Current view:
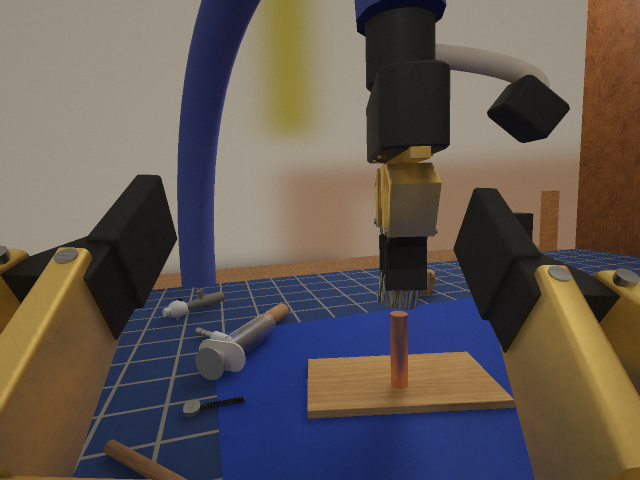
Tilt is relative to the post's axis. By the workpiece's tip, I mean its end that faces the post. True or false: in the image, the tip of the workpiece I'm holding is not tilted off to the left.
False

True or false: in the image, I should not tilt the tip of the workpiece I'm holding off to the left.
True

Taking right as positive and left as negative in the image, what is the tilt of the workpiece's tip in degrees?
-8.4°

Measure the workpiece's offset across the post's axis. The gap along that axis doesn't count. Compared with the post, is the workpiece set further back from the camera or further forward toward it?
Further forward

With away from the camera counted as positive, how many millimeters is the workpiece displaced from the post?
-3 mm

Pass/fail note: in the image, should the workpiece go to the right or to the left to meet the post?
To the right
